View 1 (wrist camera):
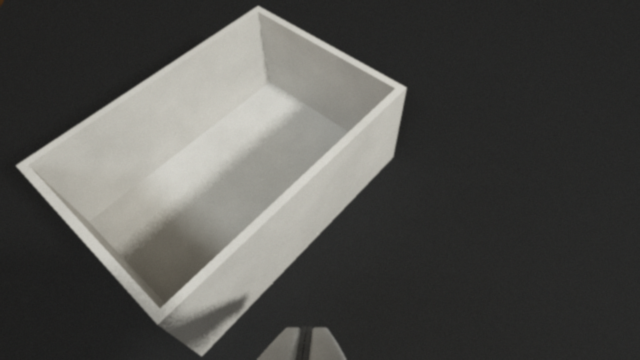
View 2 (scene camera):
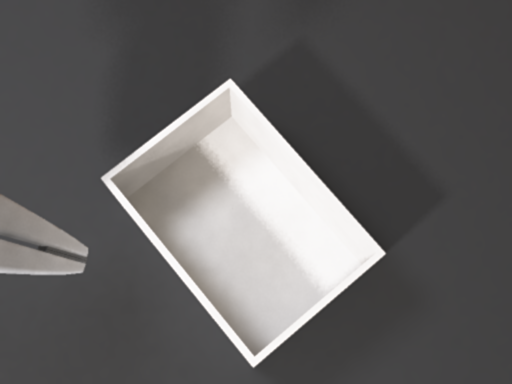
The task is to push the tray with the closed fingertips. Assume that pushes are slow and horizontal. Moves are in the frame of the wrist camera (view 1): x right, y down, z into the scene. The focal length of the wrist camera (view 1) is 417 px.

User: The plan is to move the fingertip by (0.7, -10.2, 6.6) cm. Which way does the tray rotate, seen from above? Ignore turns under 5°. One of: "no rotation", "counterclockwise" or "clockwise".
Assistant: counterclockwise

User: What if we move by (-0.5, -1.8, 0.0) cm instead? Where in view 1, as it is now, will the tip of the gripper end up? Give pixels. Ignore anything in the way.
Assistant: (294, 289)

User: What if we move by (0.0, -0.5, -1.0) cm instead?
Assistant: (305, 334)

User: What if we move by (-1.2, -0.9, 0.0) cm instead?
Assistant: (274, 312)

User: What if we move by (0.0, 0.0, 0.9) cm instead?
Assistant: (307, 329)

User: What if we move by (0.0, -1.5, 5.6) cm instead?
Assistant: (310, 264)
